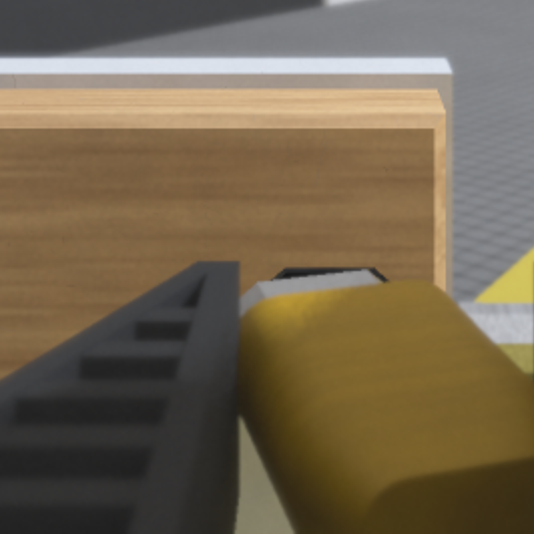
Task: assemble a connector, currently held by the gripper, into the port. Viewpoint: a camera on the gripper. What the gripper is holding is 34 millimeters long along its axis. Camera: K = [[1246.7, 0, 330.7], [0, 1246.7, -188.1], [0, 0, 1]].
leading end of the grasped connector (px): (311, 301)
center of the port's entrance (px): (329, 293)
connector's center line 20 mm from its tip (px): (389, 411)
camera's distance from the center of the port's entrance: 15.6 cm
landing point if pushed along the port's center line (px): (316, 171)
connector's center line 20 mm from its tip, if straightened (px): (307, 413)
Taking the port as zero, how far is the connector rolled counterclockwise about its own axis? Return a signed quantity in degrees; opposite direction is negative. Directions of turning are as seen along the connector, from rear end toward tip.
0
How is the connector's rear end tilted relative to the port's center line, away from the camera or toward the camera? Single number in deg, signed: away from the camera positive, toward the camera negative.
0
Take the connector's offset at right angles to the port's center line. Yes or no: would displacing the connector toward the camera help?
No
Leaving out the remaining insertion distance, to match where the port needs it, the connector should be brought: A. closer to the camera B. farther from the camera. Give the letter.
B
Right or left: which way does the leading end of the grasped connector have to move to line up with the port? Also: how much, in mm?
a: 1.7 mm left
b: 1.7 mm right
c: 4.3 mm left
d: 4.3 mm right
b
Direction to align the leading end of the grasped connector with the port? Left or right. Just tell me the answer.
right
